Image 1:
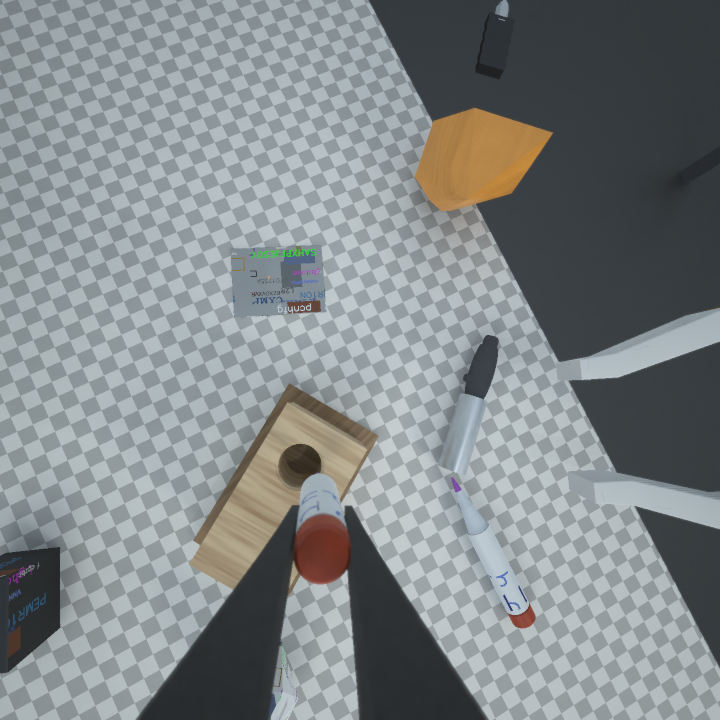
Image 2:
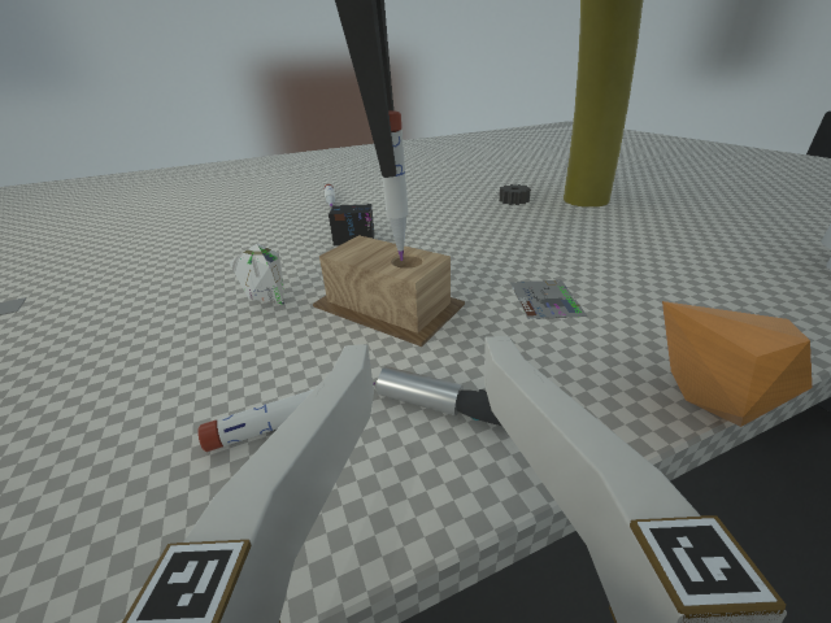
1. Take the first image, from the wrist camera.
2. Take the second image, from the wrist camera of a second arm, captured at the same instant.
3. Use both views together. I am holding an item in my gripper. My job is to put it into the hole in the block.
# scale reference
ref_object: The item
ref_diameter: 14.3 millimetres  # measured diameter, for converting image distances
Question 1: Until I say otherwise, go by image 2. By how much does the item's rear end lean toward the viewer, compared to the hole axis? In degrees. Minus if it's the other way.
+1.9
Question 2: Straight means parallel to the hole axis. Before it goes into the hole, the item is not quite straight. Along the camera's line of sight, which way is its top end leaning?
Toward the camera
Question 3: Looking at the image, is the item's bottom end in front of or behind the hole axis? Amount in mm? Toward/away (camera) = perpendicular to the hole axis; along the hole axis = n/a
In front, 8.6 mm
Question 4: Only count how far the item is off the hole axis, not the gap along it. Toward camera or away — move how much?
8.6 mm away from the camera.
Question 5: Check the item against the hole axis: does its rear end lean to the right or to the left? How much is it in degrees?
Left, 1.3 deg
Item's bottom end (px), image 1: (317, 474)
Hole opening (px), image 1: (299, 466)
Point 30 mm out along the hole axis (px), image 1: (294, 478)
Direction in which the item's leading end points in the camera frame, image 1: [-0.12, 0.08, 0.99]
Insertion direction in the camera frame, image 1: [-0.09, 0.10, 0.99]
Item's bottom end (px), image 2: (401, 260)
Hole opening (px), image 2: (407, 260)
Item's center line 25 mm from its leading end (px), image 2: (398, 226)
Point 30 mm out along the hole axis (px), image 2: (405, 220)
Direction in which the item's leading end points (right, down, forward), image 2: [0.06, 0.82, 0.56]
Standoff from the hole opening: 4.6 mm
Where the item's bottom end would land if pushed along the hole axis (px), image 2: (402, 266)
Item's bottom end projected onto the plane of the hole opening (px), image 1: (318, 472)
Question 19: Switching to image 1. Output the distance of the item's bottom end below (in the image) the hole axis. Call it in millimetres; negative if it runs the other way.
+3.2
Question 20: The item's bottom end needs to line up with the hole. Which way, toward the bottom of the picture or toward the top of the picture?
Up
